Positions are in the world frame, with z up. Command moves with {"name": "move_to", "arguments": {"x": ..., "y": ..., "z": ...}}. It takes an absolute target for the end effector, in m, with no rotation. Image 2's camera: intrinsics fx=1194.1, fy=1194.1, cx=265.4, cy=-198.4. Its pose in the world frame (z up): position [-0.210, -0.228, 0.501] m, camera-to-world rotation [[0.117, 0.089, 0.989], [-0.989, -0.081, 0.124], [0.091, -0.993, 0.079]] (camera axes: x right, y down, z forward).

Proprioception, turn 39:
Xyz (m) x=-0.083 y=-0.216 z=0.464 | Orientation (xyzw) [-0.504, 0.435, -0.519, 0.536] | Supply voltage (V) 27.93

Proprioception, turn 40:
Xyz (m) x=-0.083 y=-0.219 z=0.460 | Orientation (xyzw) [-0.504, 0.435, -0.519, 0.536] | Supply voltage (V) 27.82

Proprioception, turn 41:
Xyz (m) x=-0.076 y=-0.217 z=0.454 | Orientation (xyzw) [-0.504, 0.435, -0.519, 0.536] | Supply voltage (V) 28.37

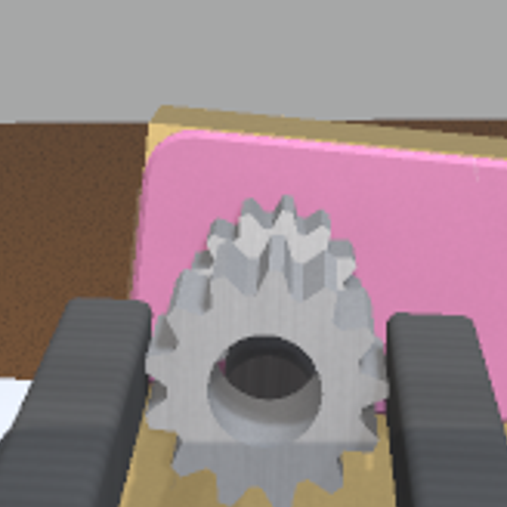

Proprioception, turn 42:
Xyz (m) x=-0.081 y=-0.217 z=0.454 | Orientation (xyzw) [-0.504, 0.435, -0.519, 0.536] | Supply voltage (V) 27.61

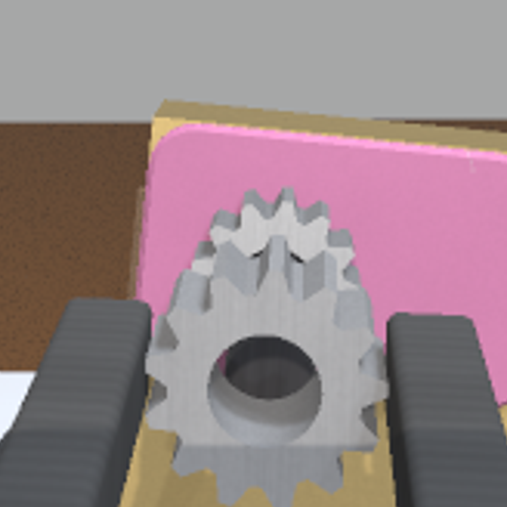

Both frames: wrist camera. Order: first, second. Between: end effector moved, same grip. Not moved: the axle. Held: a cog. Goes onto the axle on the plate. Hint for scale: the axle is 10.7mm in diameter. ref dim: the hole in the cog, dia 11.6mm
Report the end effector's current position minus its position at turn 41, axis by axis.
x=-0.005 y=0.000 z=0.000

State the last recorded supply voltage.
27.61 V
